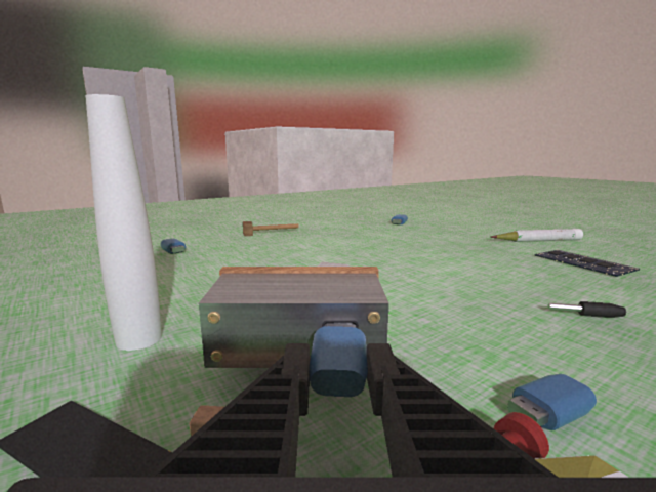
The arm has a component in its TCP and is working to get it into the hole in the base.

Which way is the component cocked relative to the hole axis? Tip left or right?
right
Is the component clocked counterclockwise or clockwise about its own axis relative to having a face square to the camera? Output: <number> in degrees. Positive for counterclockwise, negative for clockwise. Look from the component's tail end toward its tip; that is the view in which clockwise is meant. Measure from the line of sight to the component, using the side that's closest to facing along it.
1.9
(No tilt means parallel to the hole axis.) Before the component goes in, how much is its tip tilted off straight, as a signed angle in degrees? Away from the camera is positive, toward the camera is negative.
-3.3°
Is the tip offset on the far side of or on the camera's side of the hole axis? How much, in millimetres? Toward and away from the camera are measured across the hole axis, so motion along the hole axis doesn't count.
0 mm
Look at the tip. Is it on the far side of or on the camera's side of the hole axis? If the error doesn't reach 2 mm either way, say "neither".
neither
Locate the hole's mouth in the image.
[340, 328]
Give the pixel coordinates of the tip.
[340, 329]
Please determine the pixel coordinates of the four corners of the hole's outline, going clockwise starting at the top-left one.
[324, 322], [356, 322], [355, 335], [324, 335]
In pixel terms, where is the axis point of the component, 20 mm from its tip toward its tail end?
[338, 361]
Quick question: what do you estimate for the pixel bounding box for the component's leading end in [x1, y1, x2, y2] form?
[324, 322, 356, 336]
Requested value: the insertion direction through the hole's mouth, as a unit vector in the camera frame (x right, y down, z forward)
[0.00, -0.26, 0.97]
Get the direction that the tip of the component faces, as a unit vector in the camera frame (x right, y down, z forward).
[0.08, -0.32, 0.94]
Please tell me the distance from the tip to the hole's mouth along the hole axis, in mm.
1
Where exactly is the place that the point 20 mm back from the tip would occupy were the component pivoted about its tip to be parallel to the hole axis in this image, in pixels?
[343, 358]
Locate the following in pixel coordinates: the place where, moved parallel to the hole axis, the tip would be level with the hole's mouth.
[340, 328]
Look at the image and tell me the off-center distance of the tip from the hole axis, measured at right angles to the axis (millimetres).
0
